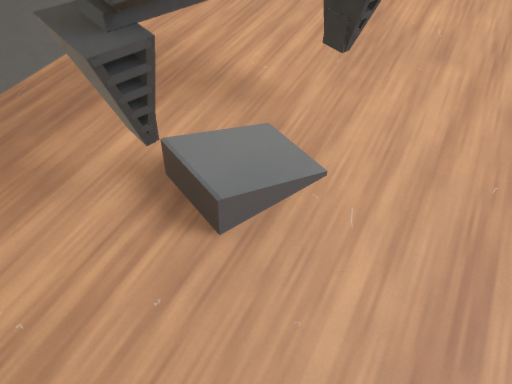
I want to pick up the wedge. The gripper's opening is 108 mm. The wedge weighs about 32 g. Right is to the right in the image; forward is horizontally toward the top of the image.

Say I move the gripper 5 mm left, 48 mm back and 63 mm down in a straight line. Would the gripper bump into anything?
Yes.
